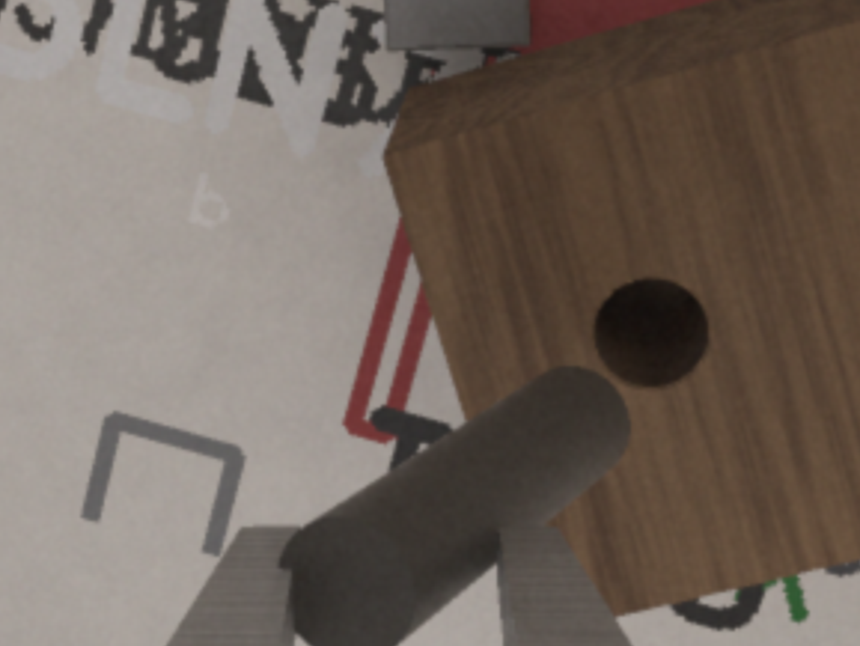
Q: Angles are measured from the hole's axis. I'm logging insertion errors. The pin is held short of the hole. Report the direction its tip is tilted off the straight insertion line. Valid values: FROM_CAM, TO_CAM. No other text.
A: FROM_CAM
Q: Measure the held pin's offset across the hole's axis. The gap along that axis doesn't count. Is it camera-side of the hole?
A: No.
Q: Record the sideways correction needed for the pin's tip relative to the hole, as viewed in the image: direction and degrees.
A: Left, 18°
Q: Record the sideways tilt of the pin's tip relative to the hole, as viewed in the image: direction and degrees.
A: Right, 18°
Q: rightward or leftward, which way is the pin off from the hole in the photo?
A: leftward
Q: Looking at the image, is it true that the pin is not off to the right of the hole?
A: Yes
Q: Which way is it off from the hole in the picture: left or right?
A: Left
